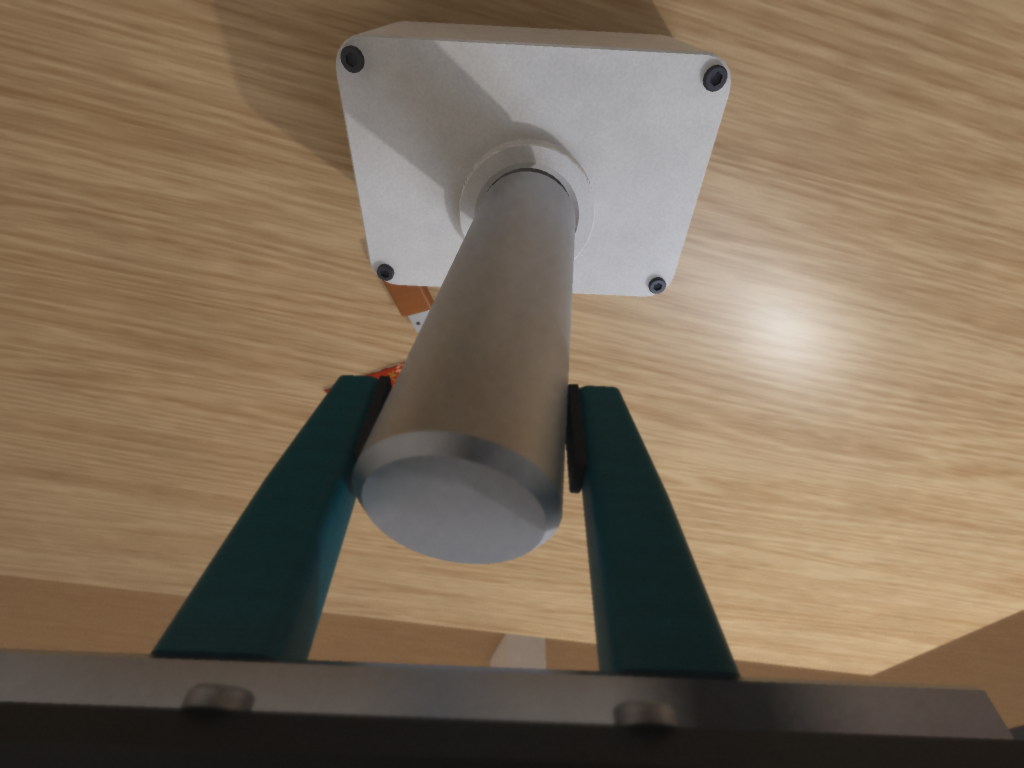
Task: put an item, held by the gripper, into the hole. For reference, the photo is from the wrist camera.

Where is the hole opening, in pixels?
[526, 218]

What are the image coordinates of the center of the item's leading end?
[527, 220]

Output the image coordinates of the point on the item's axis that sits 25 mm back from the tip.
[518, 257]

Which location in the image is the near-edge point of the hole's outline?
[526, 169]

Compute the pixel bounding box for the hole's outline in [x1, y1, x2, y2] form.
[481, 170, 572, 260]

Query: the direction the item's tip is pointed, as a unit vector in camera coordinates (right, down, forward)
[0.12, -0.65, 0.75]

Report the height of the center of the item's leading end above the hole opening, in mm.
8.9 mm

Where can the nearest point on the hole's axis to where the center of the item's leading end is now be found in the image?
[526, 229]

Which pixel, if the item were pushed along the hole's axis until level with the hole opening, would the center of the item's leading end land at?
[527, 208]

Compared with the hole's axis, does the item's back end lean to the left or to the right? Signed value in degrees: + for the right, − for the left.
-6

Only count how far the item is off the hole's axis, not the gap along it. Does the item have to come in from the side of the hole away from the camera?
No

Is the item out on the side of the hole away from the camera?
No

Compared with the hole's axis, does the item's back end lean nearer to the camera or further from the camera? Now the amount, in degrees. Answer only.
0°

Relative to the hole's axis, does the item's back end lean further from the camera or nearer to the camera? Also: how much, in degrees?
0°
